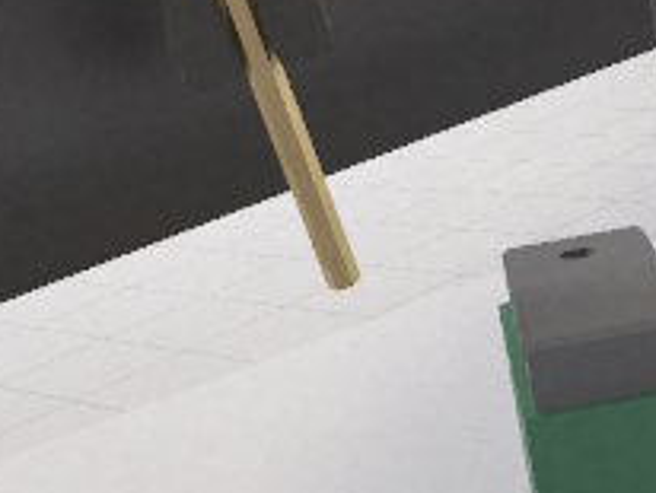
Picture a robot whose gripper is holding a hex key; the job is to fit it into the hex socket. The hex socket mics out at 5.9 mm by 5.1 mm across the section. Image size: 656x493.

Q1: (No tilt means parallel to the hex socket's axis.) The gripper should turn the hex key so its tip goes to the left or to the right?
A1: So the tip goes to the left.
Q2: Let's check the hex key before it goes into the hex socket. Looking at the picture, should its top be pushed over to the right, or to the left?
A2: Right
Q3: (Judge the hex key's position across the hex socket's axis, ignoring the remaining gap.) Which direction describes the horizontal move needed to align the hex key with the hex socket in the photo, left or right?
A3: Right
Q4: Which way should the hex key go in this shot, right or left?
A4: It should go right.
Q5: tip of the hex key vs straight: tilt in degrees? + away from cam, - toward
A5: +4°
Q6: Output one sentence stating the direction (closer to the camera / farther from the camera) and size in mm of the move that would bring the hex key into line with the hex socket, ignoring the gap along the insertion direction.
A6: Move it 3.6 mm farther from the camera.
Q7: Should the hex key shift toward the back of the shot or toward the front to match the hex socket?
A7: Toward the back
